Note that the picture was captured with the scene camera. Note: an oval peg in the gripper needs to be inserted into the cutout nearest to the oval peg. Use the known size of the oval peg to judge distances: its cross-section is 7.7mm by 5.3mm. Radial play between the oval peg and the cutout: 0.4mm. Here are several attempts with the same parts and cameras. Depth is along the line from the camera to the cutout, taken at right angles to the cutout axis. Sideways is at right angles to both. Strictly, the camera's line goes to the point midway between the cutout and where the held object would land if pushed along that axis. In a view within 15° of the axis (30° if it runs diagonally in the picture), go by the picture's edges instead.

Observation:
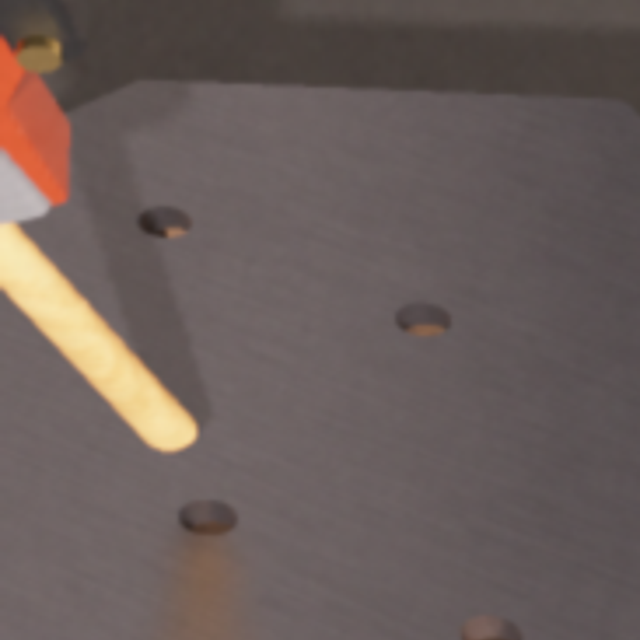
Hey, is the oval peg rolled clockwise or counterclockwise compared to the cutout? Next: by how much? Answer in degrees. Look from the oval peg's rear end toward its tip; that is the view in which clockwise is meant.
Counterclockwise, 8°
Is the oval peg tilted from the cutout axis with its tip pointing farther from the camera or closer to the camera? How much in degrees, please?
Farther, 14°
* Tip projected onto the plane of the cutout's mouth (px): [186, 482]
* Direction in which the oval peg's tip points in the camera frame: [0.24, 0.44, 0.86]

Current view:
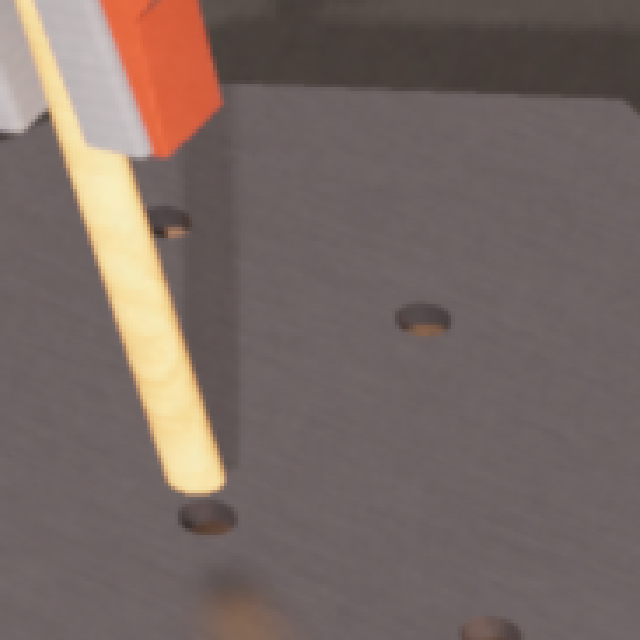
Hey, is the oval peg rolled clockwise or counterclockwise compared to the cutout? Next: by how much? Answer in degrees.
Counterclockwise, 6°
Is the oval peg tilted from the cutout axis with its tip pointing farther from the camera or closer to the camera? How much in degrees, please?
0°
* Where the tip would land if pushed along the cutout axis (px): [213, 532]
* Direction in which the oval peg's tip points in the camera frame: [0.08, 0.72, 0.69]
